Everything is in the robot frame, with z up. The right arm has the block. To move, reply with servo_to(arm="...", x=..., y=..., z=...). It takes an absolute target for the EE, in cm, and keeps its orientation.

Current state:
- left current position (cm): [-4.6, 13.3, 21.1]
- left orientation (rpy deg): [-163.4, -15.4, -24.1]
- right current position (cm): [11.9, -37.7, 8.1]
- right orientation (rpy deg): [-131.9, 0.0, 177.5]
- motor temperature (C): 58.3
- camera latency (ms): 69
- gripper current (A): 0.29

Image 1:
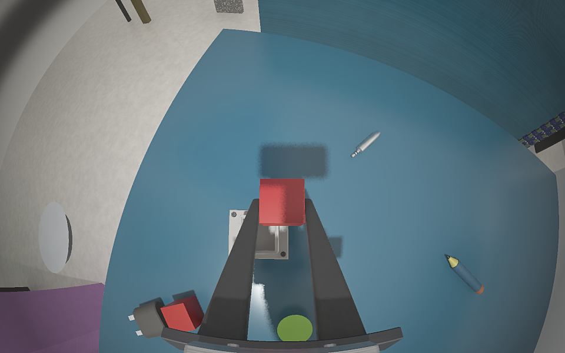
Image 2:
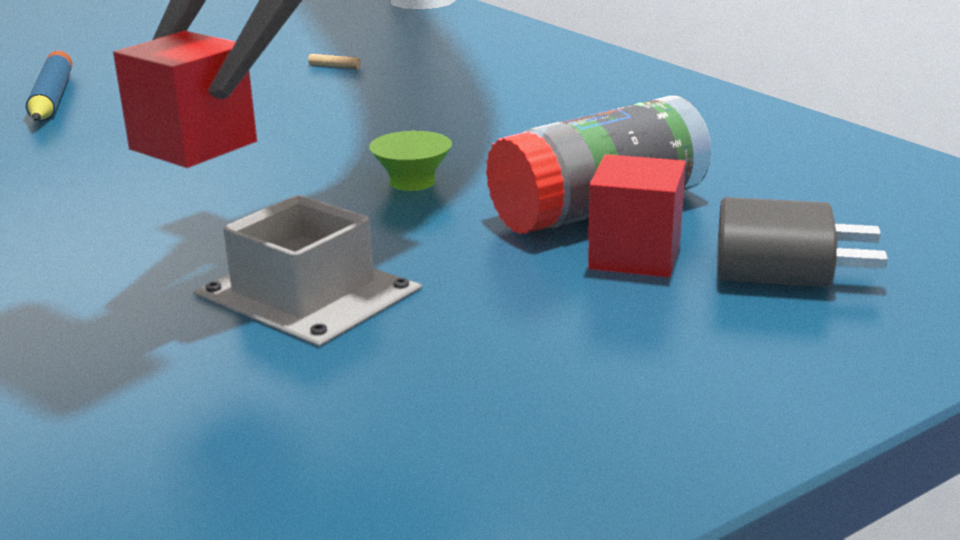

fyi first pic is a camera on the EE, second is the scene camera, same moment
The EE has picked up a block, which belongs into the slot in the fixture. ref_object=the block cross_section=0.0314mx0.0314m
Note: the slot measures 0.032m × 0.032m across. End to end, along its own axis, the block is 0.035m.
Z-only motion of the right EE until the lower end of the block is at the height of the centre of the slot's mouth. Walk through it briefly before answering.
Now at [11.9, -37.7, 8.1]
Move by [0.0, 0.0, -3.2]
x: 11.9 + 0.0 = 11.9
y: -37.7 + 0.0 = -37.7
z: 8.1 - 3.2 = 4.9
Answer: servo_to(arm="right", x=11.9, y=-37.7, z=4.9)
